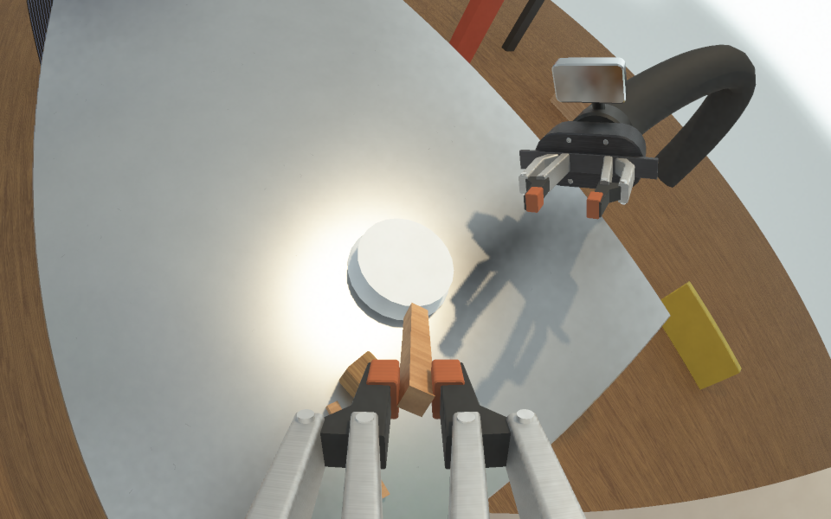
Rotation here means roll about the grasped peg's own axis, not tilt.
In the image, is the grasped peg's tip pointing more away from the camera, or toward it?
away
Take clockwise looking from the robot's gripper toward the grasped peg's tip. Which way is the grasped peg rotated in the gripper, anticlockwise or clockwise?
clockwise
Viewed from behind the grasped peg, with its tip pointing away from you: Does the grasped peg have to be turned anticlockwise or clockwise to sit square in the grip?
anticlockwise
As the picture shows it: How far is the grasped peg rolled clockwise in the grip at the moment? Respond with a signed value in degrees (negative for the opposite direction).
27
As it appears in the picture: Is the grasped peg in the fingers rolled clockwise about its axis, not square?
yes
